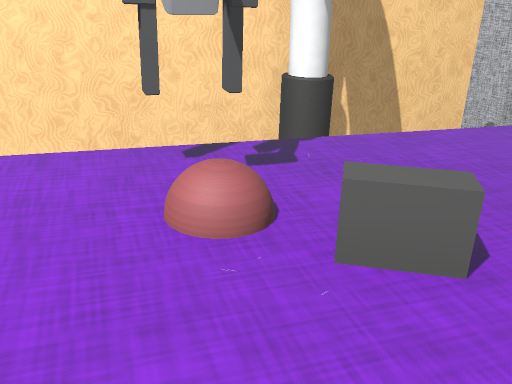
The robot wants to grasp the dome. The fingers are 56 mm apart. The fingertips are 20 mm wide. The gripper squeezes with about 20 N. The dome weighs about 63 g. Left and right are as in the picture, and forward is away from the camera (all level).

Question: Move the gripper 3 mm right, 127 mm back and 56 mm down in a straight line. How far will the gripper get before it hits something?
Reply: About 88 mm
